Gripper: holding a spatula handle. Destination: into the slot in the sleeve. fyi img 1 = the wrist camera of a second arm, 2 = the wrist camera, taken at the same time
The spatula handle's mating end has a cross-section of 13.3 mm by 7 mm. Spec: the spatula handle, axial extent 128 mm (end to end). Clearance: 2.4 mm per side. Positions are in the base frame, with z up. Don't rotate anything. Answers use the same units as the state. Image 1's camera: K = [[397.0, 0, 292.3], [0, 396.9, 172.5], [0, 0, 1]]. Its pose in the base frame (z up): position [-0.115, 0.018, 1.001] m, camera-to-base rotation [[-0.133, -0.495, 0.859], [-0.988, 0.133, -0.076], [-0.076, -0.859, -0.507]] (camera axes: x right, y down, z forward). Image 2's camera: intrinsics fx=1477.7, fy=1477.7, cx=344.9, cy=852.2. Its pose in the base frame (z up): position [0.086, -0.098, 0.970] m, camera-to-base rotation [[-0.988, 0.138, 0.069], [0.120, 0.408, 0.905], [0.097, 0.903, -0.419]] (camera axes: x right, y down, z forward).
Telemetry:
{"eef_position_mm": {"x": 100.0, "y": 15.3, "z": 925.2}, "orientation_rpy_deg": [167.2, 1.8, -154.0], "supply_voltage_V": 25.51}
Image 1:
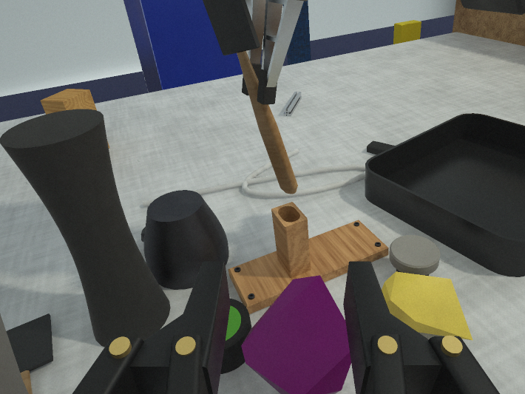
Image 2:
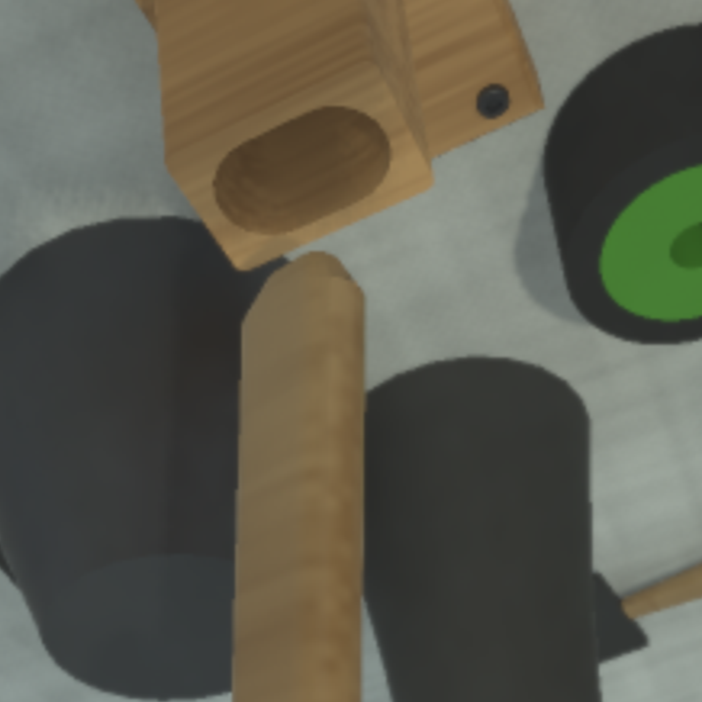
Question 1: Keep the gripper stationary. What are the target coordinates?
{"x": 100.0, "y": 15.3, "z": 925.2}
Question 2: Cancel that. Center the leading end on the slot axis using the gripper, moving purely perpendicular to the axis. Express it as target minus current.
{"x": -0.7, "y": 2.7, "z": 0.0}
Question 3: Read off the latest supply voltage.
25.51 V
